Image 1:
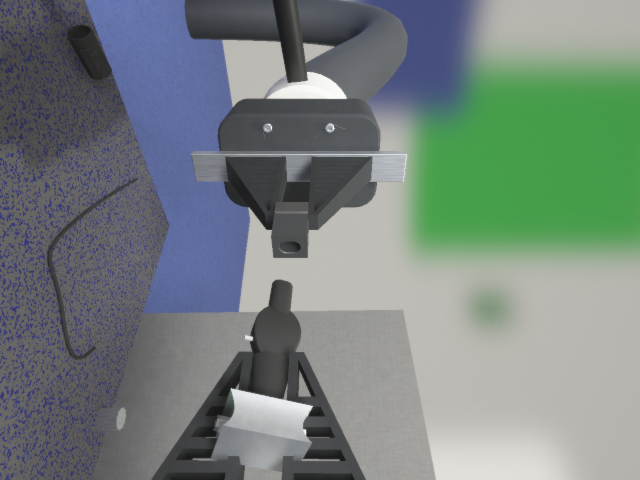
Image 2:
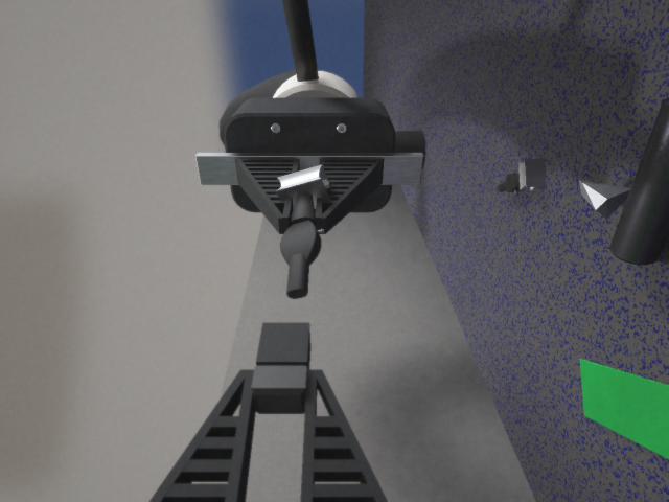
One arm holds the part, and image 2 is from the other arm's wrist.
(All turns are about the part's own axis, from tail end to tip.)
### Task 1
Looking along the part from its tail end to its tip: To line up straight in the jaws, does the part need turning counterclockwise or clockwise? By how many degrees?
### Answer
Counterclockwise, 19.0°
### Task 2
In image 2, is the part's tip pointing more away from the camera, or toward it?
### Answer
Toward
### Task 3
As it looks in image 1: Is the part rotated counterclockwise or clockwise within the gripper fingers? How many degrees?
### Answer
Clockwise, 19.0°
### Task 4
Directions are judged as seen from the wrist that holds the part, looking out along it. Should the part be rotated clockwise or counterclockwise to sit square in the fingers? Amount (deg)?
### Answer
Counterclockwise, 19.0°
